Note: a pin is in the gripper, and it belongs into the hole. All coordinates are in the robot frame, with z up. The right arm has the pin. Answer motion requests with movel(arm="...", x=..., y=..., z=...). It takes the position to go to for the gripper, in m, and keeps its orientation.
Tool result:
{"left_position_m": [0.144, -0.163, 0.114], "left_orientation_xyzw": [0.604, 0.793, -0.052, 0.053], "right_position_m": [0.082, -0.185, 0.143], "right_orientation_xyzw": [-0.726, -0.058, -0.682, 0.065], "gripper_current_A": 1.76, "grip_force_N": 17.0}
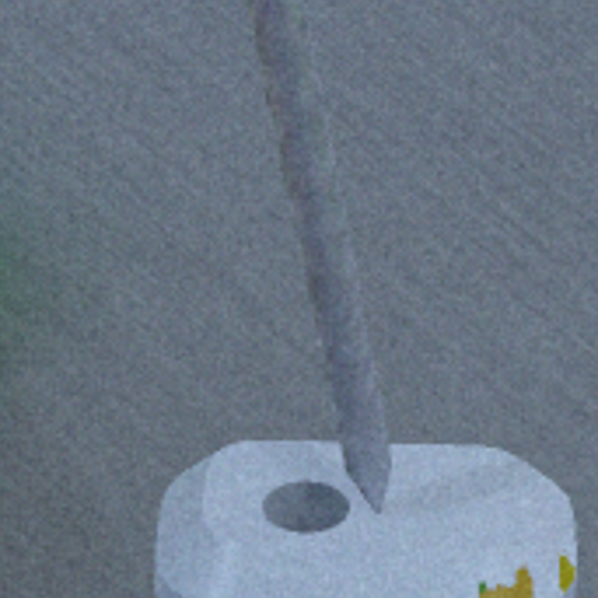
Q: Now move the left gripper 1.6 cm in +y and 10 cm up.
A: movel(arm="left", x=0.144, y=-0.147, z=0.214)

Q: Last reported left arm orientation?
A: [0.604, 0.793, -0.052, 0.053]
